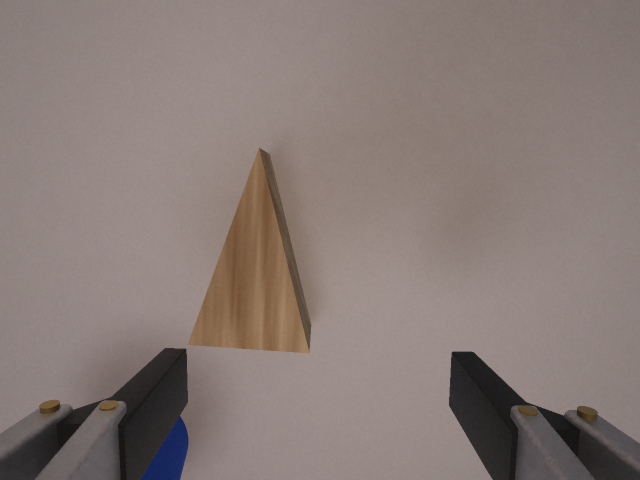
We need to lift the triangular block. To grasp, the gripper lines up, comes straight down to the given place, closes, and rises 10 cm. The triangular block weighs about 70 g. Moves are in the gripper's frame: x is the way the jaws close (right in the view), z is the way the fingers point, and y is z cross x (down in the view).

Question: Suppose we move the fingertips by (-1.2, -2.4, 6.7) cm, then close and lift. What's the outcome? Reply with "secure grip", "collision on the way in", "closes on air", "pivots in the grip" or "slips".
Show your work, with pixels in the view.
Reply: Open fingertips: (202, 274) and (391, 276)
Their height above the table: 2.4 cm
Way in: clear.
The fingers overlap it by 1.8 cm from their tips.
Width at the pads: 4.4 cm
Once gripped, the pads press on it about 15° from head-on.
Weight: about 70 g
Center of mass: (258, 275), 0.1 cm horizontally from the middle of where it's gripped
The pads can hold that.
Answer: secure grip

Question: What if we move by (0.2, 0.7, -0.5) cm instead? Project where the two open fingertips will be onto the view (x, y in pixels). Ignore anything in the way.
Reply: (189, 400) and (458, 403)

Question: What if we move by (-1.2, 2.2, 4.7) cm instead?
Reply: (194, 376) and (394, 378)

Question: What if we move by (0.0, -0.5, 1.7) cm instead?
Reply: (200, 346) and (438, 349)

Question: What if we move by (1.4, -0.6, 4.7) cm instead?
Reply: (247, 320) and (452, 323)
